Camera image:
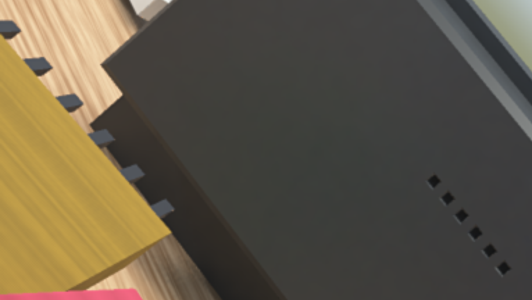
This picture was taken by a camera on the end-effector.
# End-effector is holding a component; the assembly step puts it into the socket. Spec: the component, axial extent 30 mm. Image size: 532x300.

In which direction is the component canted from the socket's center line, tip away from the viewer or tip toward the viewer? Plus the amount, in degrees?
13 degrees away
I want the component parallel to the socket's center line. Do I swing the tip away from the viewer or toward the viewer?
toward
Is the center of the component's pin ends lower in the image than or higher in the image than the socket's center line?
higher
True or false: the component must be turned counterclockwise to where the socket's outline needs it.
True
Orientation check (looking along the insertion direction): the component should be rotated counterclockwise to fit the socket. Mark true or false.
True
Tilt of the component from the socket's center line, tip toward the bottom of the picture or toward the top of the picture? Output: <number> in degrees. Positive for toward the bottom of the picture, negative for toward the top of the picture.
-11
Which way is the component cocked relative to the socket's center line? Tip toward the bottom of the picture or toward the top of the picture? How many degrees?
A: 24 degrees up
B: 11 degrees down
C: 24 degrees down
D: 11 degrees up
D
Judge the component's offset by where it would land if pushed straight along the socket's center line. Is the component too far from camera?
Yes
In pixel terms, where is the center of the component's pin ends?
(89, 120)
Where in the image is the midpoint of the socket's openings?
(468, 224)
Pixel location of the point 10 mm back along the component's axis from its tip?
(27, 135)
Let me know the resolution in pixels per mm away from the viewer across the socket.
6.3
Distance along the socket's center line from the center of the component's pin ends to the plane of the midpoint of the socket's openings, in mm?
84 mm
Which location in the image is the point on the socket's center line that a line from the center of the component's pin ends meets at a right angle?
(139, 192)
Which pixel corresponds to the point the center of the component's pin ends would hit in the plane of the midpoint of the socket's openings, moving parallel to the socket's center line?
(441, 187)
